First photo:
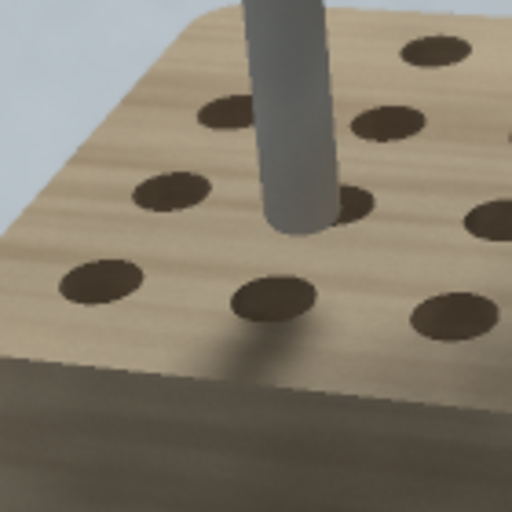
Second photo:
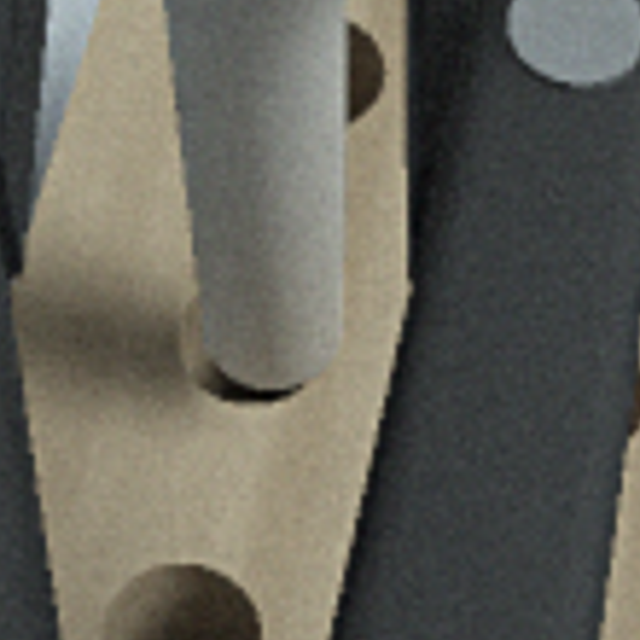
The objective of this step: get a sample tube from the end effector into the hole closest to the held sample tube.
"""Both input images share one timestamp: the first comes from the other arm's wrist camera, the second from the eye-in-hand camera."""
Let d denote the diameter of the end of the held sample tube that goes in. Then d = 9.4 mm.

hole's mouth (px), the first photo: (273, 298)
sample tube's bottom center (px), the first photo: (303, 217)
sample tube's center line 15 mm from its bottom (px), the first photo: (292, 107)
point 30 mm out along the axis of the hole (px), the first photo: (245, 79)
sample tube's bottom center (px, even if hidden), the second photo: (273, 331)
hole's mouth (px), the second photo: (252, 337)
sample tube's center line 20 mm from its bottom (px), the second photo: (265, 193)
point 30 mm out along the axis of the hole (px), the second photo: (245, 124)
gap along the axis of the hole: 10 mm
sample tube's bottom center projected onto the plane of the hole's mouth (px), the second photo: (274, 394)
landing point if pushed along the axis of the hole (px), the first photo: (311, 291)

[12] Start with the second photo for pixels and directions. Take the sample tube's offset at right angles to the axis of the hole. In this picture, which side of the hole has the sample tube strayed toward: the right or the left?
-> It has strayed toward the right.

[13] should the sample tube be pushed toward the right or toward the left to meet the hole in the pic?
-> toward the left

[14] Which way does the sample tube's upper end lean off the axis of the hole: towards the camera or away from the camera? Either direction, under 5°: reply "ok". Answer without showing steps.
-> ok

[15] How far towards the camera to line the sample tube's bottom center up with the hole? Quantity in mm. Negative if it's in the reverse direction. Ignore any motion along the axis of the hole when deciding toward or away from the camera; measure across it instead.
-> -5

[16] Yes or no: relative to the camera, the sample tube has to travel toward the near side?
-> No

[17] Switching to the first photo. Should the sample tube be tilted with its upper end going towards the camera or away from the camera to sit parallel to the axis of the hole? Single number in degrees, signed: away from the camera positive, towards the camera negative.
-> 1
